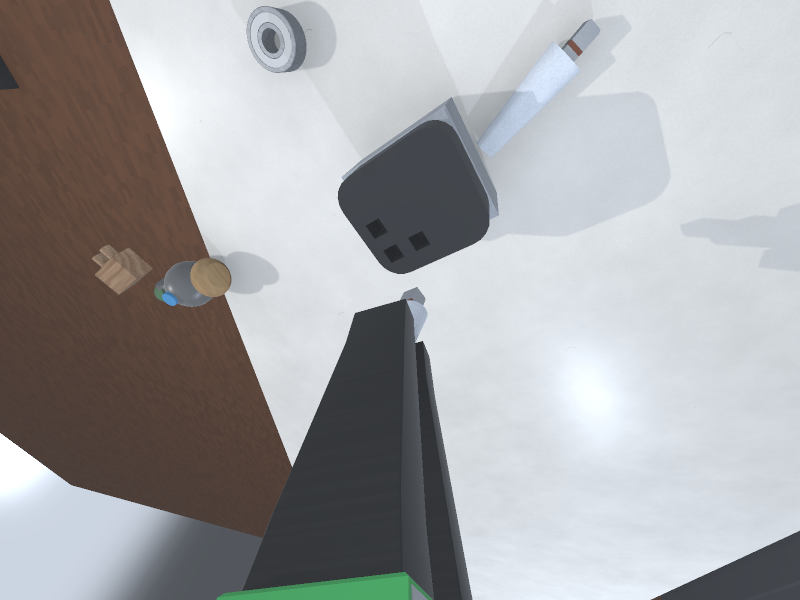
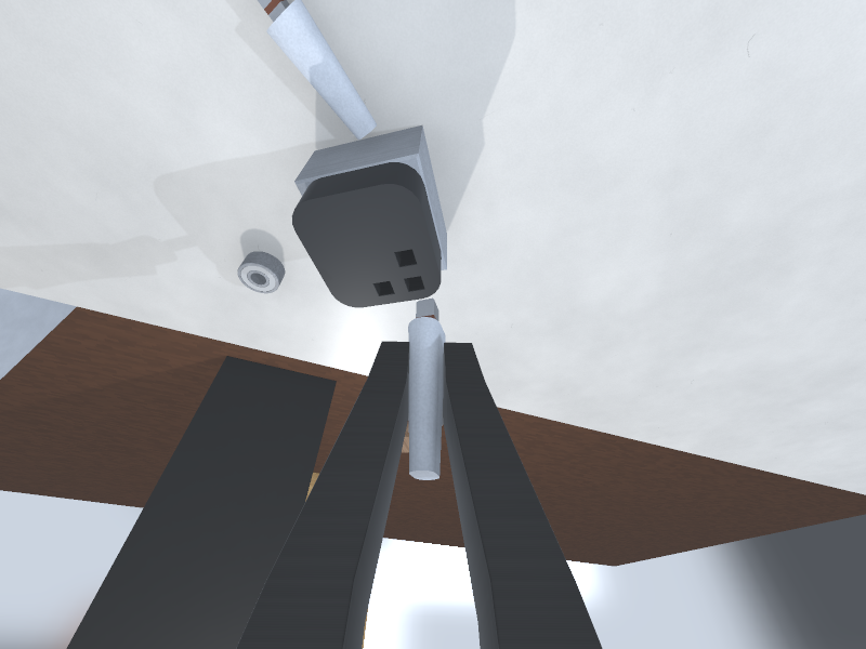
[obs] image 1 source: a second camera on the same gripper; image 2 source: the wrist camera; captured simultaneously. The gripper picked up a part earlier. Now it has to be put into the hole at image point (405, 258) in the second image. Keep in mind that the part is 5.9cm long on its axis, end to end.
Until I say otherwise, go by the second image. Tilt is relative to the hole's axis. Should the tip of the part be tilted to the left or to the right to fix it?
The tip should be tilted to the right.
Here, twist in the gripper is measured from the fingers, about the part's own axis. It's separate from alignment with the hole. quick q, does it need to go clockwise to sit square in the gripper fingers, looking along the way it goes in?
yes
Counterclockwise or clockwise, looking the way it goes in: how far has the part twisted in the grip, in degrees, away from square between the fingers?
counterclockwise, 17 degrees
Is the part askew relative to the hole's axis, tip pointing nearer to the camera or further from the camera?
nearer
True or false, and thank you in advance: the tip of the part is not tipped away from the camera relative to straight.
True
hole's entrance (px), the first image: (419, 241)
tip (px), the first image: (415, 293)
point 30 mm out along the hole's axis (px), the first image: (406, 277)
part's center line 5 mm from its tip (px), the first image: (412, 301)
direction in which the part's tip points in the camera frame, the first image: [0.30, -0.63, 0.72]
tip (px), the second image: (427, 303)
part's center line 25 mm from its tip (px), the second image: (426, 363)
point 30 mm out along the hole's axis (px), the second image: (398, 308)
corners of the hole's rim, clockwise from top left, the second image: (394, 252), (412, 249), (416, 264), (399, 266)
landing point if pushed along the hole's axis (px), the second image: (430, 259)
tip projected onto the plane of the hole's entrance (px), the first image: (425, 260)
